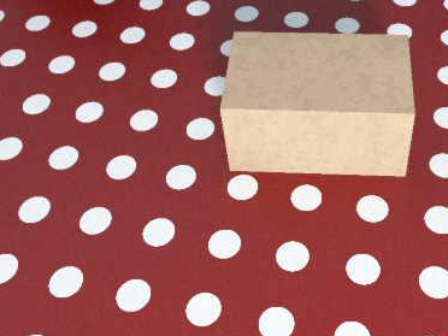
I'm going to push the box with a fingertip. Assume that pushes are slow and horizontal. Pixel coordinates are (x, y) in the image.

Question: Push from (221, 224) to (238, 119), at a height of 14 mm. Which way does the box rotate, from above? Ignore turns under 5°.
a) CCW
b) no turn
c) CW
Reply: c
